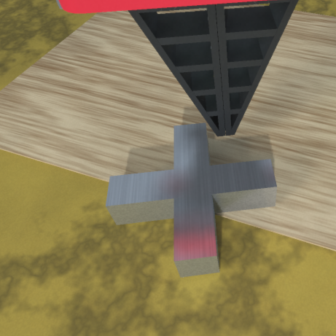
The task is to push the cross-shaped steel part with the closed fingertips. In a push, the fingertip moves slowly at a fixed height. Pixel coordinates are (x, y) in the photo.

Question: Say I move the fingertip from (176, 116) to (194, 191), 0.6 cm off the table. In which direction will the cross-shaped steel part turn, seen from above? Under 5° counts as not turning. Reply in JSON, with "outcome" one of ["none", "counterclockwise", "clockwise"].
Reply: {"outcome": "none"}
